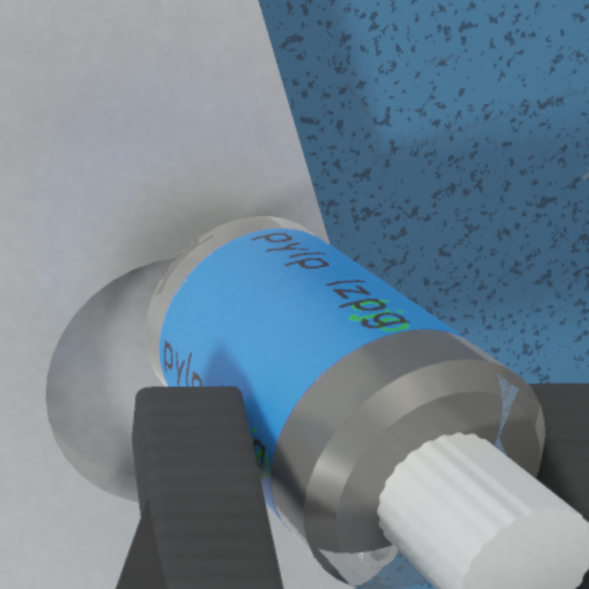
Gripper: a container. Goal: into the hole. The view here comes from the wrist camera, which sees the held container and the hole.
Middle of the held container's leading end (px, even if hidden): (234, 309)
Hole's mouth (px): (177, 386)
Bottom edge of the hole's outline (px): (169, 503)
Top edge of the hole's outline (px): (187, 257)
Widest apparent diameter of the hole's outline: 270 px
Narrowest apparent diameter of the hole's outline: 236 px
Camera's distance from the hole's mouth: 14.8 cm
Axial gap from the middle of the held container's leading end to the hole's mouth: 4.9 mm
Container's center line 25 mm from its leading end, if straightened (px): (311, 394)
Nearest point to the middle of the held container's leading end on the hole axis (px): (188, 402)
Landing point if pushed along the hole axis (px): (222, 295)
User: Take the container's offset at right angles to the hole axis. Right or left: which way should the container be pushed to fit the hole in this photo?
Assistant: It should be pushed to the left.
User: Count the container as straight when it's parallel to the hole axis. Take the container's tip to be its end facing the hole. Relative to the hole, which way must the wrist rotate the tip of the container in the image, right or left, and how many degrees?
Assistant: Right, 9 degrees
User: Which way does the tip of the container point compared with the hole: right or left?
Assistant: Left
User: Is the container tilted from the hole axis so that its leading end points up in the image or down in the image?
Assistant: Up
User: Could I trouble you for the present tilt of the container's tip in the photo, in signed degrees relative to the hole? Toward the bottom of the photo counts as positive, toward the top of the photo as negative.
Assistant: -4°
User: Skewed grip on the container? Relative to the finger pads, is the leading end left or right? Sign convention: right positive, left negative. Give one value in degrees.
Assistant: -16
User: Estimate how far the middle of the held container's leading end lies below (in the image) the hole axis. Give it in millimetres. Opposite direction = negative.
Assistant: -11.6
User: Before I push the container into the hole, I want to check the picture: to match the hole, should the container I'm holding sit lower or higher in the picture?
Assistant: lower
